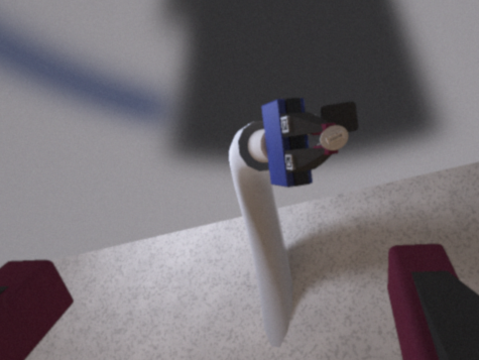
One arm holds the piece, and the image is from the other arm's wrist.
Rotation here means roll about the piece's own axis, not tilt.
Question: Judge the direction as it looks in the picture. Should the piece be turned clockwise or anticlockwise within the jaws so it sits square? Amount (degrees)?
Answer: Clockwise, 18 deg
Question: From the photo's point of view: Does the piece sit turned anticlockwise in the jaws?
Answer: Yes
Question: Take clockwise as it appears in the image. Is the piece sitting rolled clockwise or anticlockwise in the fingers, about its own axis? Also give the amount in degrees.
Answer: Anticlockwise, 18 deg
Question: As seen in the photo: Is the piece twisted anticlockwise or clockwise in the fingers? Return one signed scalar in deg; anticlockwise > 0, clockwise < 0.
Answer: 18
